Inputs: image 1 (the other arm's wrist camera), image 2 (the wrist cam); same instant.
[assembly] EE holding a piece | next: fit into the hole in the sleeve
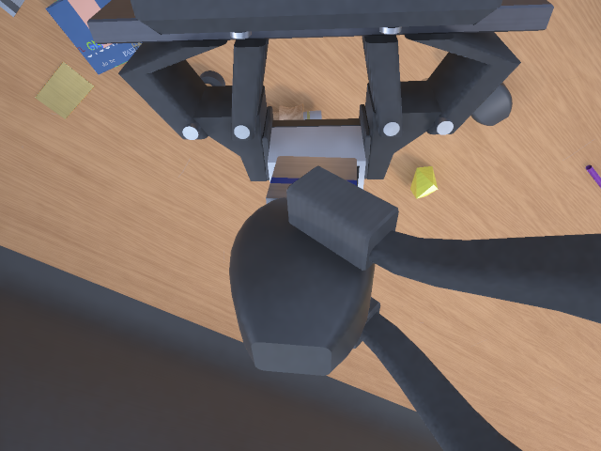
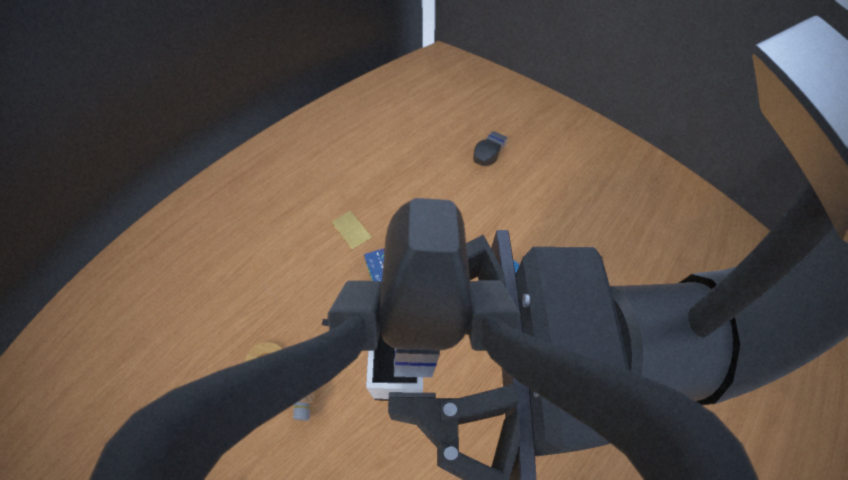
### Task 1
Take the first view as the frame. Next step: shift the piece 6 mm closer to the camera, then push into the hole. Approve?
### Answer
No. That move goes the wrong way. Swing the piece's rear end 5 degrees right and 5 degrees farther from the camera, pivoting on its tip. Shift the piece 6 mm farther from the camera. Then slide it straight in.
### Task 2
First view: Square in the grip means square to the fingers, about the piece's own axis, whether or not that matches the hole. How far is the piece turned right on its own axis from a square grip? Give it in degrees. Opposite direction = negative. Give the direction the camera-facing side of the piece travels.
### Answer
0
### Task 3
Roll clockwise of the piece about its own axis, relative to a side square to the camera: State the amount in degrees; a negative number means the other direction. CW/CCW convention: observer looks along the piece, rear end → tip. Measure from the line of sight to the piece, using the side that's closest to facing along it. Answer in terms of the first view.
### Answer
-7
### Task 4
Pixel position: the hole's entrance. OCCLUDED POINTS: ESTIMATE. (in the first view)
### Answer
[316, 185]
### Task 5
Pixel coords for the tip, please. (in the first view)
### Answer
[317, 173]
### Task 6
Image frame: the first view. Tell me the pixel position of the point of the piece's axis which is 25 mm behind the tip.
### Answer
[309, 228]
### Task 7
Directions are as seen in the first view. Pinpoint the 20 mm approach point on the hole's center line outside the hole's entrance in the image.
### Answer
[317, 232]
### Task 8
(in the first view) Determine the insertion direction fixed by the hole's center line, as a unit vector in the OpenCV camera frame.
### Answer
[0.02, -0.72, 0.69]
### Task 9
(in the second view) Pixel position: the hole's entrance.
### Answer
[395, 347]
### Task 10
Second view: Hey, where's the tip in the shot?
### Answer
[413, 346]
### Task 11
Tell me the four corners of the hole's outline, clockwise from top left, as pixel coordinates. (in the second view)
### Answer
[376, 313], [418, 313], [417, 383], [371, 382]
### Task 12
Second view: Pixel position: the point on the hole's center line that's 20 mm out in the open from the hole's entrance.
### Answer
[391, 325]
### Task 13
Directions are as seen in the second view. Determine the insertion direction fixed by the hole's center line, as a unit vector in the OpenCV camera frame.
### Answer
[0.00, 0.58, 0.82]
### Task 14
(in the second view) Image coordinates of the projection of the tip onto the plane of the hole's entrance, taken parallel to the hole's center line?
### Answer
[413, 348]
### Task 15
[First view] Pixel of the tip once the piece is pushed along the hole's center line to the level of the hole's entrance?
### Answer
[317, 170]
